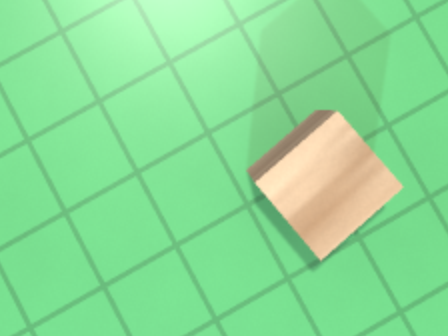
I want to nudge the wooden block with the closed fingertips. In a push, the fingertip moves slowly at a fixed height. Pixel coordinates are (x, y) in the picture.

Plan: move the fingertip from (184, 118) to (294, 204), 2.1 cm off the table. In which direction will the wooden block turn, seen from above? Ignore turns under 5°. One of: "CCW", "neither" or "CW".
CCW
